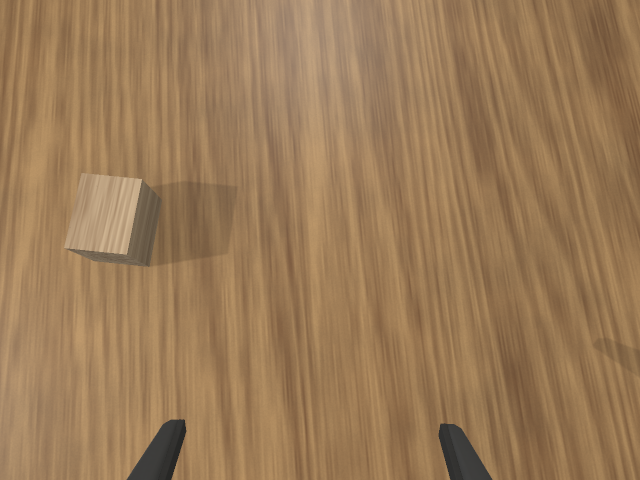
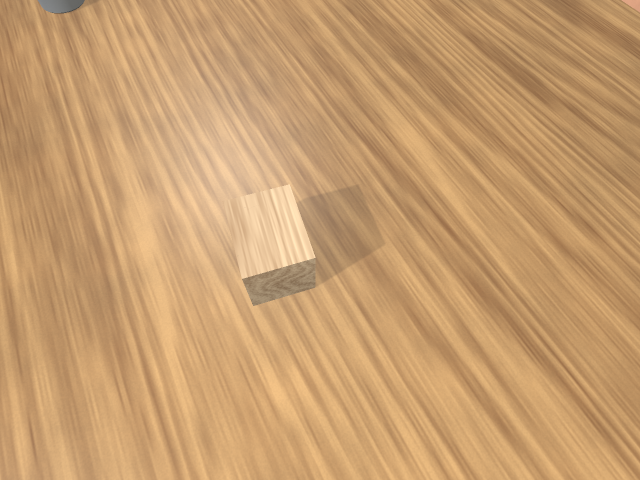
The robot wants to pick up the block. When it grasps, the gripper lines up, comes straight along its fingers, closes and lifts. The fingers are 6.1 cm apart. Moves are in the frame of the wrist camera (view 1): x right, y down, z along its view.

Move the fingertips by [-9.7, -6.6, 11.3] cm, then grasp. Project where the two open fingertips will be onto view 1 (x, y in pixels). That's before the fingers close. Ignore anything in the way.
[47, 194] and [176, 196]

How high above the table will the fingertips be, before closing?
2.8 cm

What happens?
It's held firmly, and lifts cleanly.
